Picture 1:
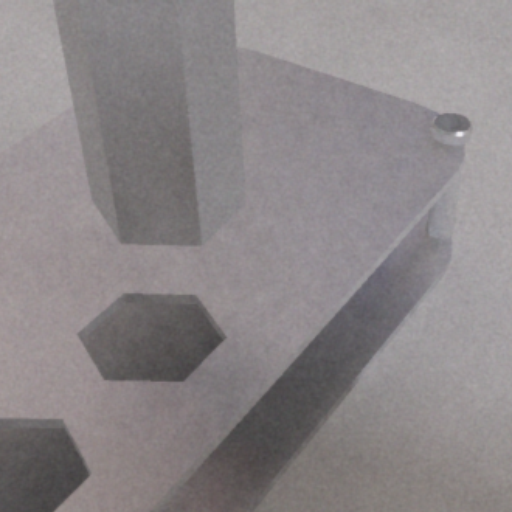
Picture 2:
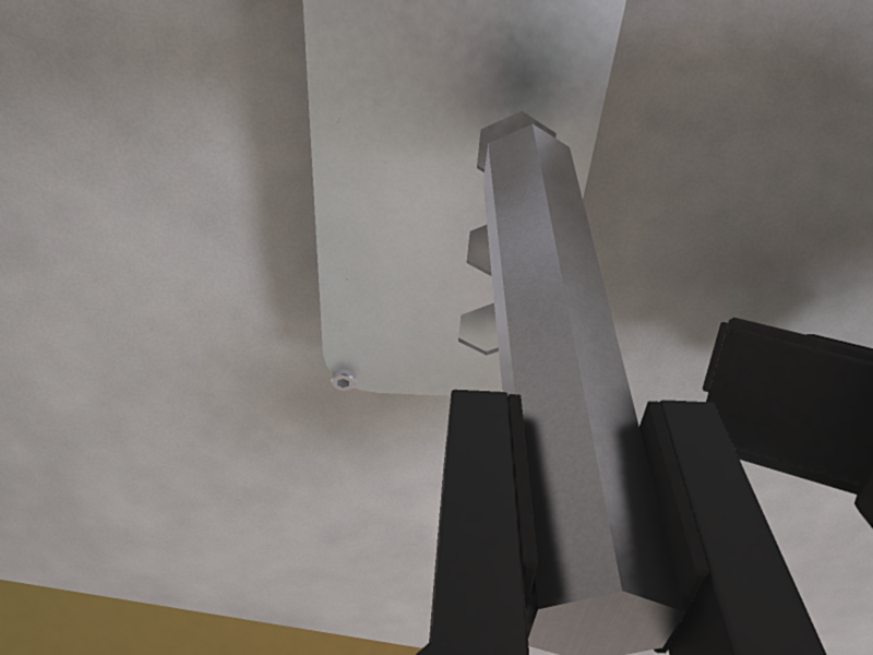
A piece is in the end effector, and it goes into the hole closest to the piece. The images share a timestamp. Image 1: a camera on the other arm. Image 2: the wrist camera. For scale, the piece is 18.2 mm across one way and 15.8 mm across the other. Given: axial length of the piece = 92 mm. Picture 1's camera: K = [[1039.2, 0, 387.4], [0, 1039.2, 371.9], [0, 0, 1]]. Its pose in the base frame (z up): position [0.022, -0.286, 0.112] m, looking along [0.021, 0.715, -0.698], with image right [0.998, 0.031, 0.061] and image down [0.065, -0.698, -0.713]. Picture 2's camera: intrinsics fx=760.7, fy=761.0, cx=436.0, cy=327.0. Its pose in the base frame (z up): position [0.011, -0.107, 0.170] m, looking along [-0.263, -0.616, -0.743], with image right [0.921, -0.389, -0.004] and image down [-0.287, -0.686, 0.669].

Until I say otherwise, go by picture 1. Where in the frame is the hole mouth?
[152, 335]
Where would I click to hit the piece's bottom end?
[169, 202]
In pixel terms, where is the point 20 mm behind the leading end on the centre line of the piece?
[150, 50]
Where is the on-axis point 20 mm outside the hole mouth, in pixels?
[135, 205]
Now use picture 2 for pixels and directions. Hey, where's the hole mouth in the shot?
[515, 151]
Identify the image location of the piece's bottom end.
[525, 165]
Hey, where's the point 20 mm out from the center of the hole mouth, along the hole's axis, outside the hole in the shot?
[523, 201]
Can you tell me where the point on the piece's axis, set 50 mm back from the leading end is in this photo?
[556, 351]
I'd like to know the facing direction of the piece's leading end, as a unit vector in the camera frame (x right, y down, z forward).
[-0.01, -0.70, 0.71]
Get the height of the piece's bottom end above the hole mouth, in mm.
17 mm
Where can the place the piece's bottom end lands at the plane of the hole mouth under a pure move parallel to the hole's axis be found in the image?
[519, 125]
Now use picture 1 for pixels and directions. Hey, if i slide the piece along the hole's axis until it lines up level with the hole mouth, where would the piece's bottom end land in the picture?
[180, 308]
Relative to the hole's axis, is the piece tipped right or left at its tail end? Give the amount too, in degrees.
left, 1°
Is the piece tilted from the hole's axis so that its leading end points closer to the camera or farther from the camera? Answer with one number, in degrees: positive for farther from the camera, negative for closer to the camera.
3
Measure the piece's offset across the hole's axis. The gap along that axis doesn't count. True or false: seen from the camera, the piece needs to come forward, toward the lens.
True
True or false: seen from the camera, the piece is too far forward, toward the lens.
False
